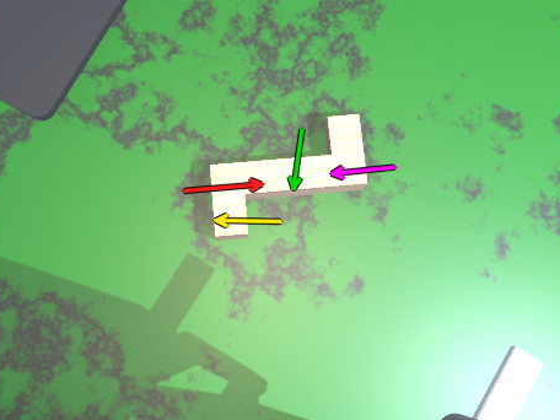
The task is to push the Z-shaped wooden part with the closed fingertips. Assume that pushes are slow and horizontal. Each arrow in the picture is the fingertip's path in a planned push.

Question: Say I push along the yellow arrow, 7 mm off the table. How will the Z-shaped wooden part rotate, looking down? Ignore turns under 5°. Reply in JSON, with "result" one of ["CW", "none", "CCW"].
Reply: {"result": "CW"}

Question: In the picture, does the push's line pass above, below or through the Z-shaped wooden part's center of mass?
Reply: Below it

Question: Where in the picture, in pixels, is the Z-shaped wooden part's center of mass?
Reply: (287, 177)

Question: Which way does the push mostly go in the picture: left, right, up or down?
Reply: left

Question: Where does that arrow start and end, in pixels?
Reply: From (280, 221) to (216, 220)
